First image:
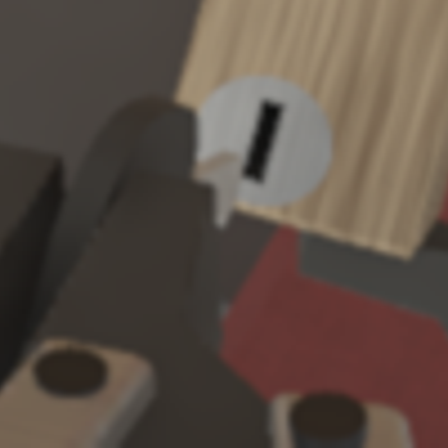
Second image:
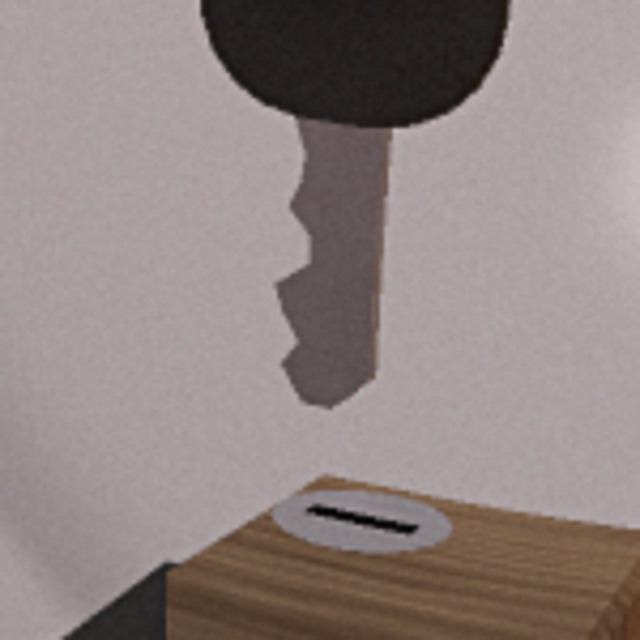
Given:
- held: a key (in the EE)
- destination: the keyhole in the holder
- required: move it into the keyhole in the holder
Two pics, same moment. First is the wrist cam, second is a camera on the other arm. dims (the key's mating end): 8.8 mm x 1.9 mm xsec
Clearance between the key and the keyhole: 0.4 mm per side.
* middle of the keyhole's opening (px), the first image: (262, 141)
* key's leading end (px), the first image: (230, 187)
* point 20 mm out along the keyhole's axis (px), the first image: (215, 168)
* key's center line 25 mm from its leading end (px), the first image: (159, 228)
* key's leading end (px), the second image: (320, 403)
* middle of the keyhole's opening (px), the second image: (361, 520)
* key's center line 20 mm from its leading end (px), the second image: (334, 169)
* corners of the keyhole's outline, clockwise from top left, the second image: (302, 512), (315, 504), (421, 527), (410, 536)
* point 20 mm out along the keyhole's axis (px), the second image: (369, 291)
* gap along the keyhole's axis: 9.6 mm
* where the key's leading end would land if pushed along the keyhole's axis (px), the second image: (318, 510)
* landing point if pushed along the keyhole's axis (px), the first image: (252, 174)
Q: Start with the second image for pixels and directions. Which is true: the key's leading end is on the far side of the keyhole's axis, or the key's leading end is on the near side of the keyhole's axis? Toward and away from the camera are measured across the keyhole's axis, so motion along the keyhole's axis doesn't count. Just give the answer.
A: far side
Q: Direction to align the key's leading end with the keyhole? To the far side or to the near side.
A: near side
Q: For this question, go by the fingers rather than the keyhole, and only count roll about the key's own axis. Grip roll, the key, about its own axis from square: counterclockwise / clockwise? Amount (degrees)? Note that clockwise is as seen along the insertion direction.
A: 10° clockwise
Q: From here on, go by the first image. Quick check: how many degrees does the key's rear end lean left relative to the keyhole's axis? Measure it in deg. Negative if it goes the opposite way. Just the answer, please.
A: 0
